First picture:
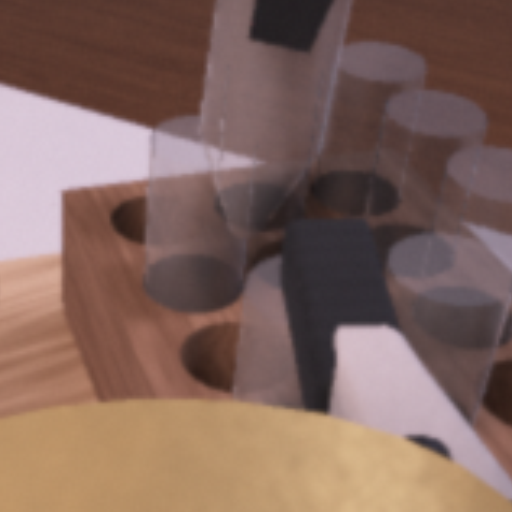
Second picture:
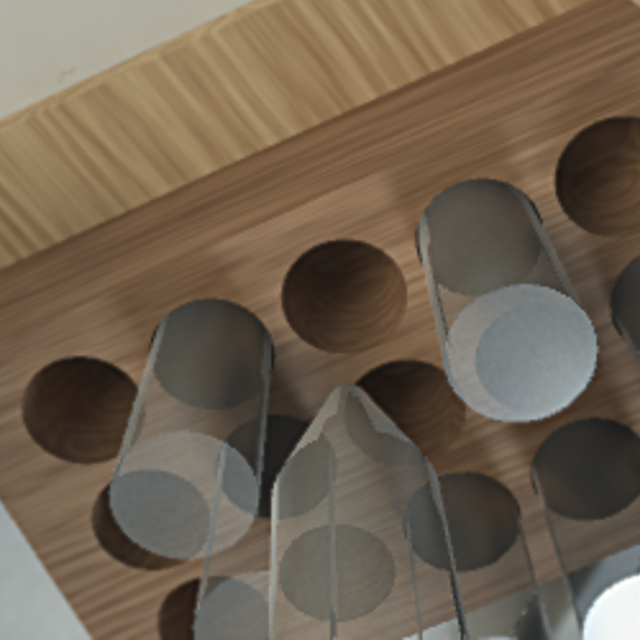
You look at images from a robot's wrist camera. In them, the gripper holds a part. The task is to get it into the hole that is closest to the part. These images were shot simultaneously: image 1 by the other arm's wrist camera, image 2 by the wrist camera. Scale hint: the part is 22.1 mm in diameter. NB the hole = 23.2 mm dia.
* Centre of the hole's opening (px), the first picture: [235, 356]
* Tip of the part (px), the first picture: [244, 230]
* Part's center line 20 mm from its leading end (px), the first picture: [260, 137]
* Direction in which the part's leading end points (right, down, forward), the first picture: [-0.09, 0.81, 0.58]
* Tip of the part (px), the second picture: [347, 399]
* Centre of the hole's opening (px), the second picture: [344, 297]
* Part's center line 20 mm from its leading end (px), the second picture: [356, 500]
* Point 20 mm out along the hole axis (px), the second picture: [346, 360]
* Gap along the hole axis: 31.6 mm
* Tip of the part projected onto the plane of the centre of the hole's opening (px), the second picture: [343, 293]
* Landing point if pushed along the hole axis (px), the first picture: [231, 356]

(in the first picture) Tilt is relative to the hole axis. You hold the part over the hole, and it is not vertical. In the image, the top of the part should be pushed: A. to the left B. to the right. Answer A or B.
A

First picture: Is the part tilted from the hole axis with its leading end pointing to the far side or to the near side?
Near side

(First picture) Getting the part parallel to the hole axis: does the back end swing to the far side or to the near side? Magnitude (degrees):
2° to the near side

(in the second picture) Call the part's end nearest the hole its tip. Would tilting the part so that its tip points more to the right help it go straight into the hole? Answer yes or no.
yes
